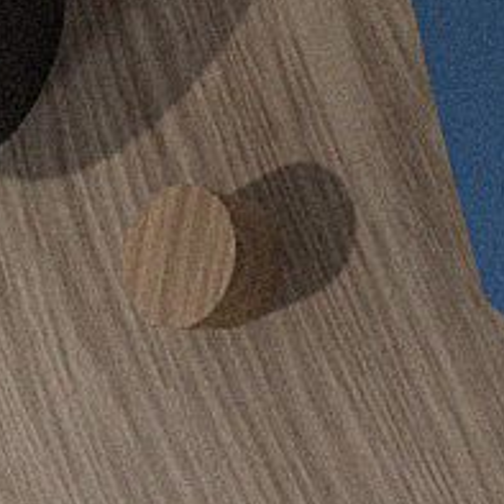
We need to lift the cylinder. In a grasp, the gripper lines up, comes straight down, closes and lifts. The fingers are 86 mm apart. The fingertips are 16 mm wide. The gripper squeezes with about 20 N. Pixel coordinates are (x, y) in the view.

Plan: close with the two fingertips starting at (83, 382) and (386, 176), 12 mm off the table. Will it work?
Yes
